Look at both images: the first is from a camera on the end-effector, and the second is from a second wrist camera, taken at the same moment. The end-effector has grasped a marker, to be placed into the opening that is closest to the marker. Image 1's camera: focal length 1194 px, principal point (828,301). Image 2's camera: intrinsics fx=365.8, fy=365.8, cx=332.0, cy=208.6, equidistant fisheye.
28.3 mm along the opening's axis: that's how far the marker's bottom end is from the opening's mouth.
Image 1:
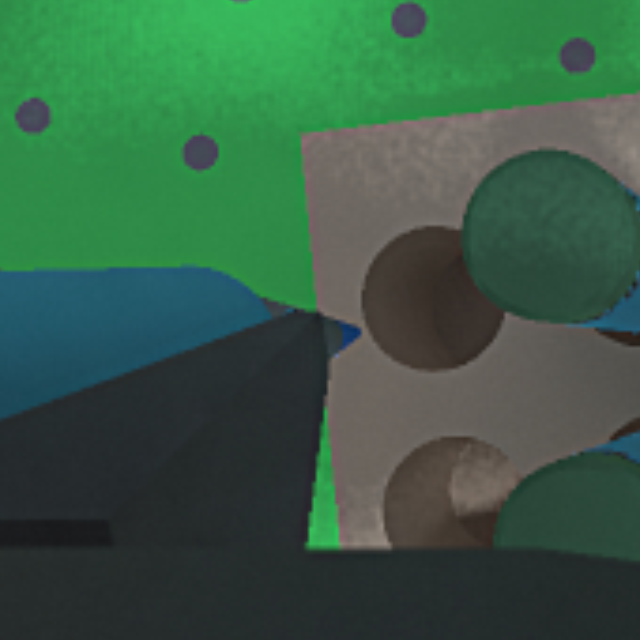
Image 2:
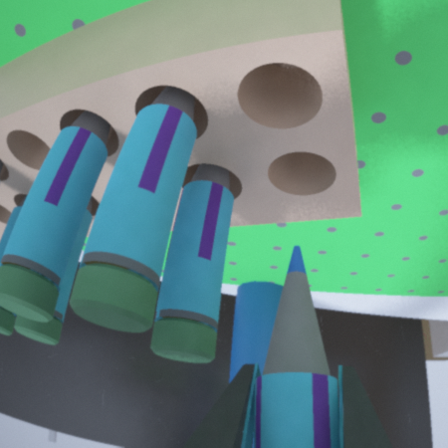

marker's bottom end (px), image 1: (354,332)
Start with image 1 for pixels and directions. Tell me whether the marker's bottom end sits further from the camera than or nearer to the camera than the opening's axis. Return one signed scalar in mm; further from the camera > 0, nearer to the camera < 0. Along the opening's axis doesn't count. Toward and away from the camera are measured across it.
-1
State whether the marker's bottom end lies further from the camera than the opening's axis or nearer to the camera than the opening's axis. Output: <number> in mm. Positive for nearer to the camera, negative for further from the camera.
1
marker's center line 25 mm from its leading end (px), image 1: (246,349)
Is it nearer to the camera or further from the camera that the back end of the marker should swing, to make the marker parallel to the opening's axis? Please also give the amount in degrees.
1° nearer
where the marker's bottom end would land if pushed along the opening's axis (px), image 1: (434,336)
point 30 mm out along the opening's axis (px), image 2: (298,262)
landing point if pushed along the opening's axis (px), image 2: (300,163)
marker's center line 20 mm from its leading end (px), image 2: (296,319)
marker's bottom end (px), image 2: (296,247)
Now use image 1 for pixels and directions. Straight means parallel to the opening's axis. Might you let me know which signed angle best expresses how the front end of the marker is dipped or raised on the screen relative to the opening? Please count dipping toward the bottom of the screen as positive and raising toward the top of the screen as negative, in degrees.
-5°
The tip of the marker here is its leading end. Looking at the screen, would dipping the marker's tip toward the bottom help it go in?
Yes
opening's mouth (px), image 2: (301,175)
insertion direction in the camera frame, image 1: [0.02, 0.05, 1.00]
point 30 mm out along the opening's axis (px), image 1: (348,286)
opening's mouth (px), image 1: (434,298)
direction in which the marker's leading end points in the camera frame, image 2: [-0.04, -0.77, 0.63]
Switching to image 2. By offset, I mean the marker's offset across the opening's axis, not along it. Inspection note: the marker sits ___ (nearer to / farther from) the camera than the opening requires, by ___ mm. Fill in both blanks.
Nearer to, 6 mm
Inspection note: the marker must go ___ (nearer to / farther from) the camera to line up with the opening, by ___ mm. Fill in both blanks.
Farther from, 6 mm
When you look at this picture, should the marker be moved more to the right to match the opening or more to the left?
right
